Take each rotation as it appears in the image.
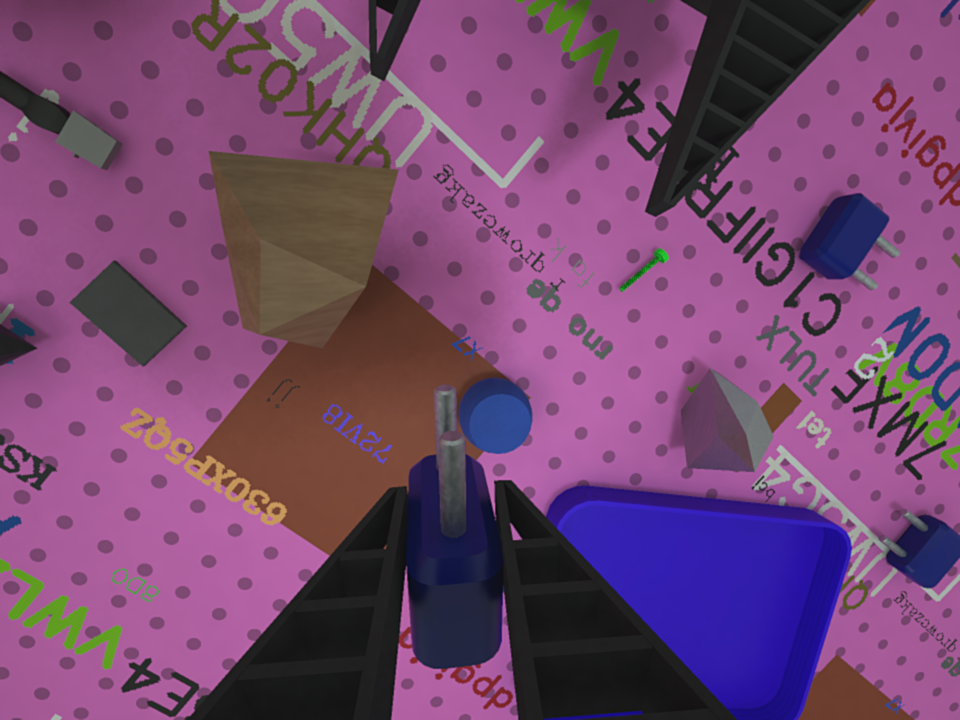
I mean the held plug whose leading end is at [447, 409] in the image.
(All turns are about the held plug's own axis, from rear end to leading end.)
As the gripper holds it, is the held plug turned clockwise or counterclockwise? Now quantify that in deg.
counterclockwise, 4.2°
